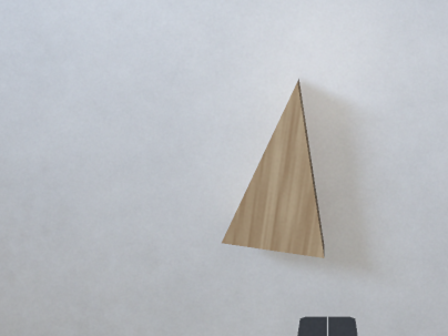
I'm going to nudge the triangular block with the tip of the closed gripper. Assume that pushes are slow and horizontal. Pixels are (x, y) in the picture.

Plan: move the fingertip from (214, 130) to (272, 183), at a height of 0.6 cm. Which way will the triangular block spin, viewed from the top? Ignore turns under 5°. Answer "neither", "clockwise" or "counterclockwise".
neither
